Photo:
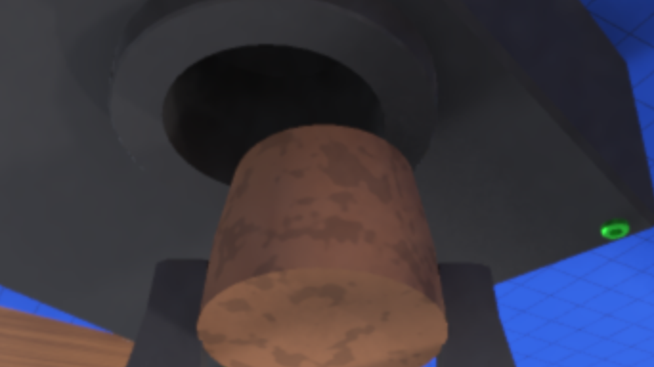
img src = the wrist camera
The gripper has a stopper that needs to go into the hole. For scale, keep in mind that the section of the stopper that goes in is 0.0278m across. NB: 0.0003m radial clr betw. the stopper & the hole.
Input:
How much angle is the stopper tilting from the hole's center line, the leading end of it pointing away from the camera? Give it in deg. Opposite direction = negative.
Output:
3
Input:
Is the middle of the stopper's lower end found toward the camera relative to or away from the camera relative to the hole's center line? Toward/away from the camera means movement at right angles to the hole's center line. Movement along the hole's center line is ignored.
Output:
Away
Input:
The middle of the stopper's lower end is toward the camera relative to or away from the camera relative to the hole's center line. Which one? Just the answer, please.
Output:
Away
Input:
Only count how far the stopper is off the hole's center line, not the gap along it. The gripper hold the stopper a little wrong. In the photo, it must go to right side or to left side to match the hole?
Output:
Left side
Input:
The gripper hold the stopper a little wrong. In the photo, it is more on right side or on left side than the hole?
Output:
Right side
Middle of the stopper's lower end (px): (324, 188)
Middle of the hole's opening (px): (273, 127)
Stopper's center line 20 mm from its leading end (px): (322, 318)
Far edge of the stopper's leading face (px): (320, 240)
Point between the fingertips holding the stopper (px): (323, 265)
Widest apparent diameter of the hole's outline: 223 px
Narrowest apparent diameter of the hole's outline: 148 px
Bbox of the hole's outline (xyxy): [162, 44, 384, 193]
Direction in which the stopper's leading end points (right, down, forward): [0.02, -0.86, 0.51]
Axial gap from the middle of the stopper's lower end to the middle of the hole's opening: 4.8 mm
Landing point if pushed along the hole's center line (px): (324, 159)
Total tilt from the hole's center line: 3°
